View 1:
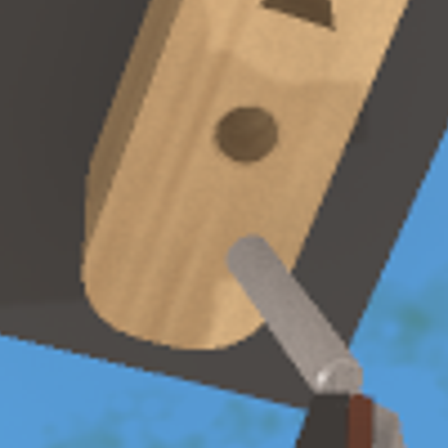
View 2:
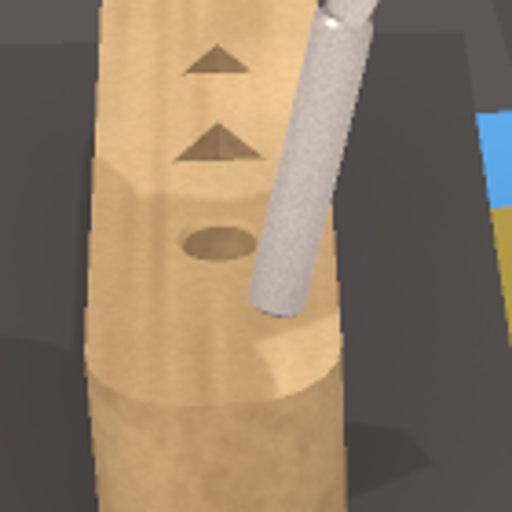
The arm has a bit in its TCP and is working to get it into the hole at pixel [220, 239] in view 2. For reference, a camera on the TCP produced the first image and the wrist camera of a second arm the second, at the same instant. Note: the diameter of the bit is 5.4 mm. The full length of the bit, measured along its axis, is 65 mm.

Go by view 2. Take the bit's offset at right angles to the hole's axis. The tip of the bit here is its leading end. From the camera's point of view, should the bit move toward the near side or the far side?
Toward the far side.
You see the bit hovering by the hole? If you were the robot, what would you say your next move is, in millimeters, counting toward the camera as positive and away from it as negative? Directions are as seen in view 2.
-14.1 mm
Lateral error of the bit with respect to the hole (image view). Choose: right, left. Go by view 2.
Right
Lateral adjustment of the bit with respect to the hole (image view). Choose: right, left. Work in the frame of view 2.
Left
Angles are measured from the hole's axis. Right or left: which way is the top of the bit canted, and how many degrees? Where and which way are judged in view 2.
Right, 15 degrees
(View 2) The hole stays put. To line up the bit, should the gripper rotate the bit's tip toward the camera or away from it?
Rotate the tip 6° away from the camera.
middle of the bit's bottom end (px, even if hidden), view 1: (246, 253)
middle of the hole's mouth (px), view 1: (247, 137)
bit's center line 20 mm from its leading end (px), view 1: (309, 339)
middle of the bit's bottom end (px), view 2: (274, 307)
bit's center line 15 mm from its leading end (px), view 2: (310, 160)
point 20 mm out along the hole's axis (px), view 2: (209, 52)
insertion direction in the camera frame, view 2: [-0.01, 0.77, 0.64]
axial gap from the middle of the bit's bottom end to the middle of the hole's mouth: 0.7 mm
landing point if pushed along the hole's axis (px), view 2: (274, 313)
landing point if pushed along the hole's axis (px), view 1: (246, 250)
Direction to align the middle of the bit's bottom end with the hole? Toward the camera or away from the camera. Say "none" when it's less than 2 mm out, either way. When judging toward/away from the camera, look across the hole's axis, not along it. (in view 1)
toward
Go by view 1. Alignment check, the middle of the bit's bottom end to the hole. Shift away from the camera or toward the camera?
toward
